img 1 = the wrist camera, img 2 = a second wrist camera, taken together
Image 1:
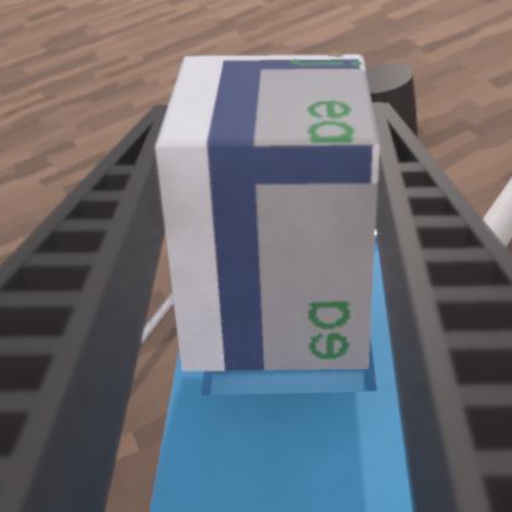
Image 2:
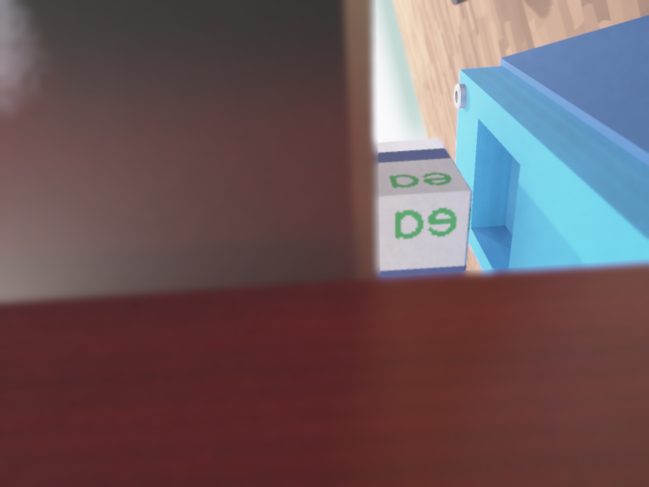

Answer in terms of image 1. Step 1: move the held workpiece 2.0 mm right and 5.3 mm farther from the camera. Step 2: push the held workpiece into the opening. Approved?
Yes. It's already straight, so go ahead.

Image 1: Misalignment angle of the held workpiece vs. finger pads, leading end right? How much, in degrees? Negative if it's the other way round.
0

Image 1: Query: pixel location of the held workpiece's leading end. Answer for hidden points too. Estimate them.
(277, 309)

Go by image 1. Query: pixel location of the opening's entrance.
(289, 331)

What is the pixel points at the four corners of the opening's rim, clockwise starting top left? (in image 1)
(216, 281), (363, 278), (377, 391), (200, 395)

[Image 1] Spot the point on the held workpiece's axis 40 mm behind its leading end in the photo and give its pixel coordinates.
(270, 99)

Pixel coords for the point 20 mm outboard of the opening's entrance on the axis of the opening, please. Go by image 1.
(286, 243)

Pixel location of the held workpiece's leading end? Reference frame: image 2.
(451, 223)

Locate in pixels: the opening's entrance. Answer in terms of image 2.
(491, 201)

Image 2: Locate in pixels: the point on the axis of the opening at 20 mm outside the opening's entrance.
(402, 208)

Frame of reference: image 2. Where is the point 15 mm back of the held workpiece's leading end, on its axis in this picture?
(382, 227)

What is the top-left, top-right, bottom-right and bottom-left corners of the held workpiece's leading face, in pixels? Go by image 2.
(441, 141), (472, 191), (462, 312), (436, 245)

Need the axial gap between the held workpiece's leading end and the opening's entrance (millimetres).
10.1 mm

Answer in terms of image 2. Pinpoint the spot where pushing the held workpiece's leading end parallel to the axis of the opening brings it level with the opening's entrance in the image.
(497, 219)

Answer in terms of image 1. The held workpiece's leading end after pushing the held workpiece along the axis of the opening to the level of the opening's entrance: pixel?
(279, 353)

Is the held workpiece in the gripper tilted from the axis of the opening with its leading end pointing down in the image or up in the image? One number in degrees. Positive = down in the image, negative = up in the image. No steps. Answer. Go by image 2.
1
